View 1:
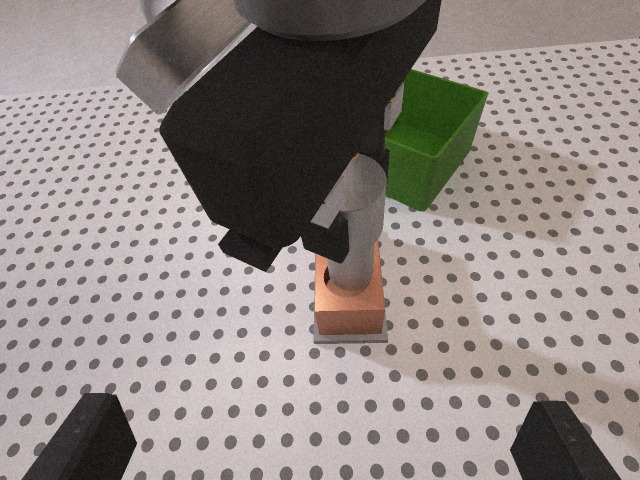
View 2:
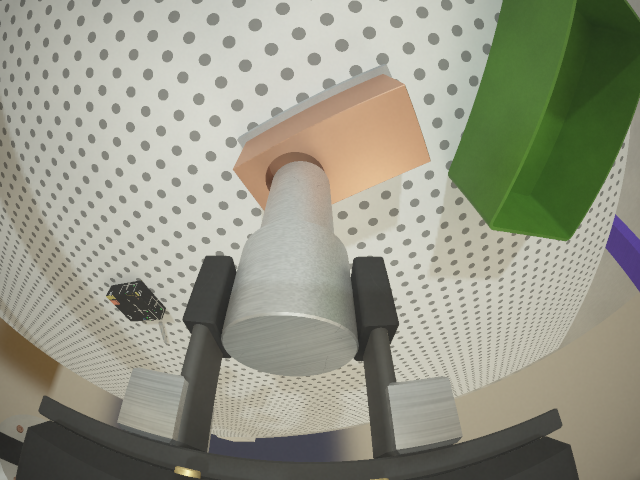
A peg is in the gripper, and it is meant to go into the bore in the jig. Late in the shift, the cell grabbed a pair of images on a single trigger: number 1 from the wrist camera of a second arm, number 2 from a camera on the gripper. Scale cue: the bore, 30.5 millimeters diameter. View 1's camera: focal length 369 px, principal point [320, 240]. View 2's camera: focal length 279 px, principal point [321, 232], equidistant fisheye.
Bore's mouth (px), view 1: [346, 276]
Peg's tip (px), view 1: [351, 270]
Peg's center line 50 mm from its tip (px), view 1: [348, 225]
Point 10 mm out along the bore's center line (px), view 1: [346, 268]
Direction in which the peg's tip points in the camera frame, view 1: [0.10, 0.55, 0.83]
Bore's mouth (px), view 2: [295, 179]
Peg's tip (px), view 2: [300, 187]
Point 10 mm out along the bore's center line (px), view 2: [295, 189]
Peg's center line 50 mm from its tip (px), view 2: [295, 259]
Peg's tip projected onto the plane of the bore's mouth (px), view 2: [300, 182]
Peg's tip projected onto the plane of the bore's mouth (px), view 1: [351, 274]
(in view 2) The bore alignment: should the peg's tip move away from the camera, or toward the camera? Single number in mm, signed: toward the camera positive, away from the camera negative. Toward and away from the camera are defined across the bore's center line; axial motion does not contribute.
1.7
